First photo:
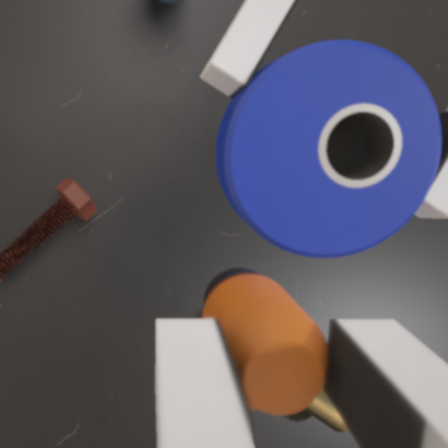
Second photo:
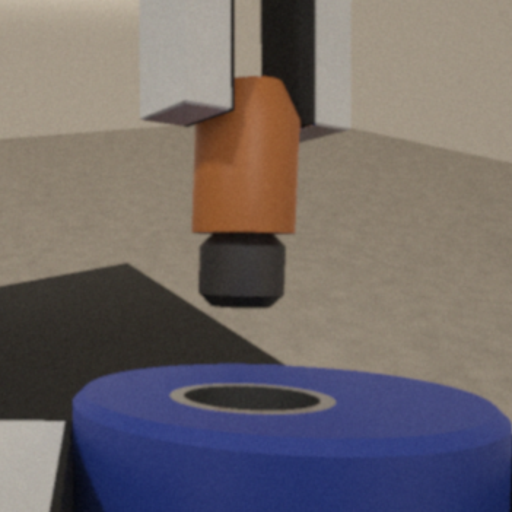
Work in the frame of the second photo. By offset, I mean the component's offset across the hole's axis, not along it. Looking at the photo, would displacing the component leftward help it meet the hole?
No

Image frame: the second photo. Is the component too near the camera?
No

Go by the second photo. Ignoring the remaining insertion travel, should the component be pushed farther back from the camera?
No.
